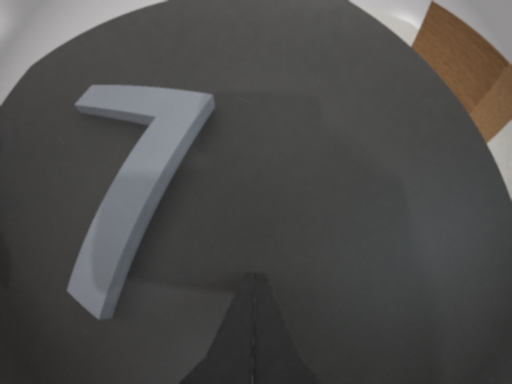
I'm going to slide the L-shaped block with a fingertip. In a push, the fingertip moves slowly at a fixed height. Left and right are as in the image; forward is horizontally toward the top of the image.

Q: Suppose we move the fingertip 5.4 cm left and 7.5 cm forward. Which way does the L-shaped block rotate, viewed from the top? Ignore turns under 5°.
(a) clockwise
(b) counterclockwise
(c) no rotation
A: b

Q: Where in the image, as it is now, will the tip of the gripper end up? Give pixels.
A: [163, 135]

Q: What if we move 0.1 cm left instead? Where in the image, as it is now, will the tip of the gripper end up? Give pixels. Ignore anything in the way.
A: [253, 276]

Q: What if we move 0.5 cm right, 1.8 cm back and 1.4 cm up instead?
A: [268, 326]
